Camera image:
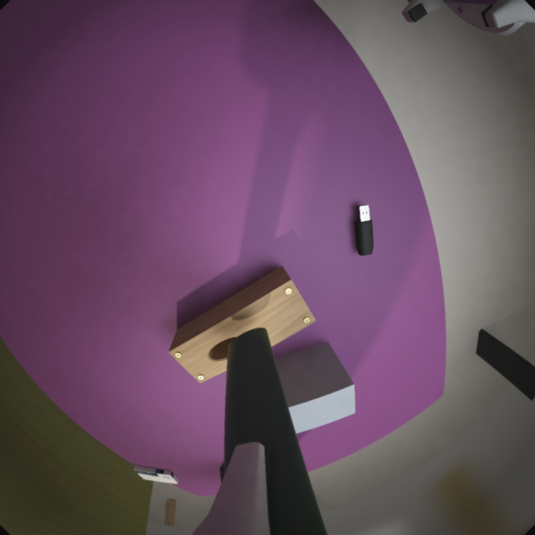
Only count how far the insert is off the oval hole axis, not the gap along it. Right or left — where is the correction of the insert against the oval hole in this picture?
Left
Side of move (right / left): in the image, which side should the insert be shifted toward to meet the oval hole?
Left
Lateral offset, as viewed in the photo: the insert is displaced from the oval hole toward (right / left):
Right
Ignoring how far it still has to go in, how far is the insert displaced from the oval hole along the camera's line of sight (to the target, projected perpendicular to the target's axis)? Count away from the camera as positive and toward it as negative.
-19 mm
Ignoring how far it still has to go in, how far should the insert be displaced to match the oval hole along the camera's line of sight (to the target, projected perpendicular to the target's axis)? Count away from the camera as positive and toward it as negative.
+19 mm
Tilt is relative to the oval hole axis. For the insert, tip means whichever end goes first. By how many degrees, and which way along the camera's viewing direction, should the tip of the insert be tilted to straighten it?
5° toward the camera
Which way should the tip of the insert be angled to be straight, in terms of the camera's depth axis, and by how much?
Toward the camera, 5°
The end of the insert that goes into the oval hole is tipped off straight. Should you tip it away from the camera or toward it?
toward
